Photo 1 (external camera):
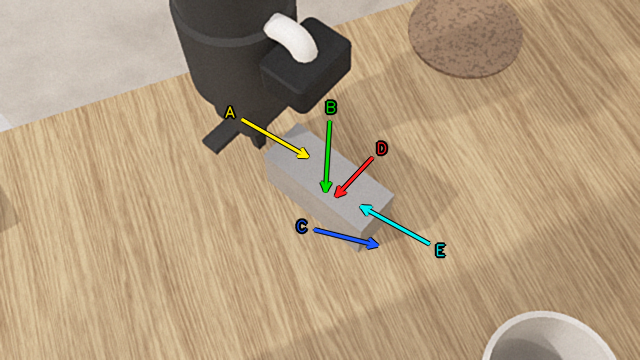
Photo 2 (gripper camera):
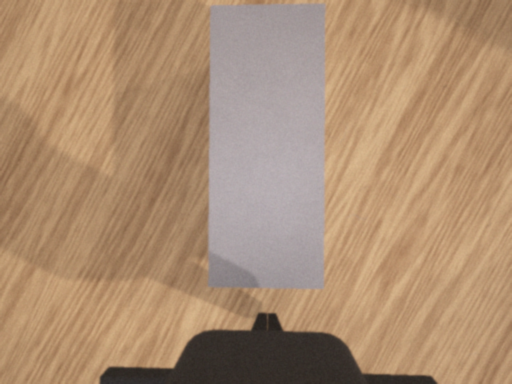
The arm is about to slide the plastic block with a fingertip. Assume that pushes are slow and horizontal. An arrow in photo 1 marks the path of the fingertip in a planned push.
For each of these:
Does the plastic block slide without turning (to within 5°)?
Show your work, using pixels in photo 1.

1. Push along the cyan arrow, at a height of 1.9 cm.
Center of mass: (327, 187)
Path: (428, 243) to (361, 206)
The line of the push goes through the center of mass.
That leaves almost no lever to turn it.
Answer: Yes.
